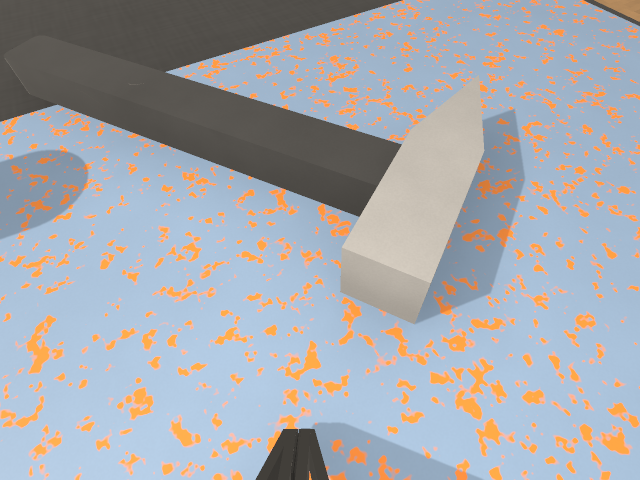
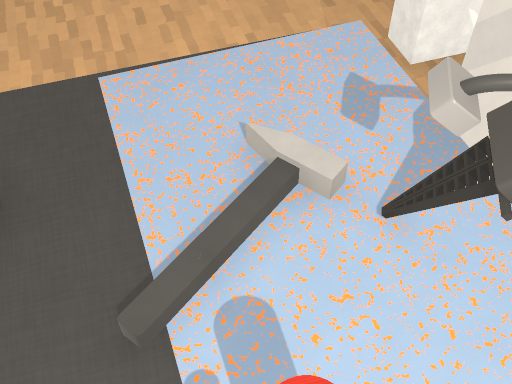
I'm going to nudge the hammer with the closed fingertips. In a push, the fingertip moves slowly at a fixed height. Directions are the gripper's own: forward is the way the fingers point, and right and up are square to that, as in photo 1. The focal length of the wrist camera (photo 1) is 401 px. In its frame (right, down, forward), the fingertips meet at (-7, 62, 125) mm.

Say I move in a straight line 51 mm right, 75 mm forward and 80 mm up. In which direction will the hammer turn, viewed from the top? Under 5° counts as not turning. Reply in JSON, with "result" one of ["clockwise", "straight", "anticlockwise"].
{"result": "anticlockwise"}
